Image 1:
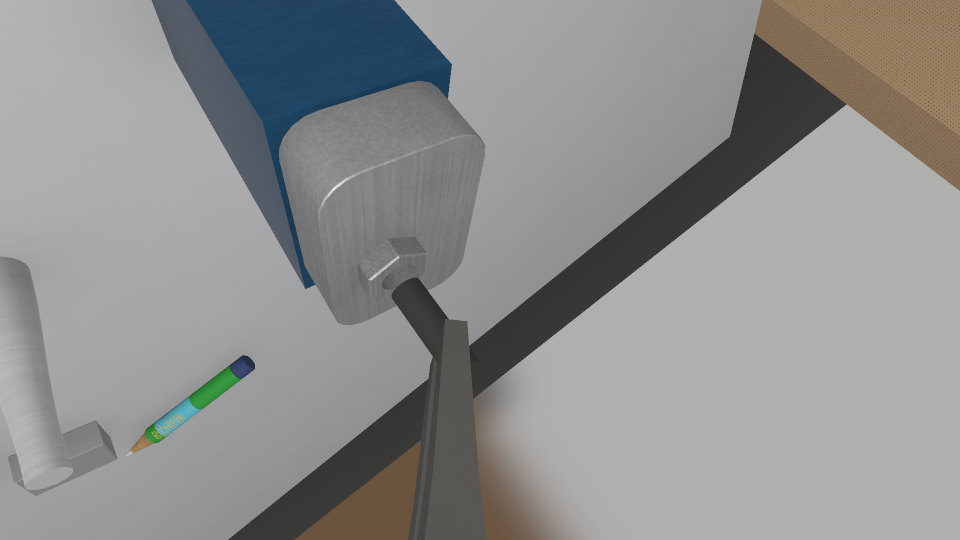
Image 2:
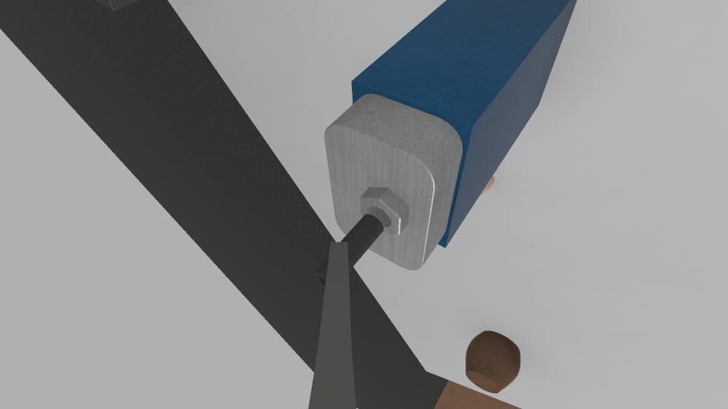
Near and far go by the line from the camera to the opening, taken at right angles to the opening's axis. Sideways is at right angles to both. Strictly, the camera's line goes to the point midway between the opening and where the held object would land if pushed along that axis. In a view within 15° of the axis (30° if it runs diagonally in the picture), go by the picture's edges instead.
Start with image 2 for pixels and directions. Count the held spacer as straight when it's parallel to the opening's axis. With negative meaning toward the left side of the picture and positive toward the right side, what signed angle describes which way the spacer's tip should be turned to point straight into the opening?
-2°
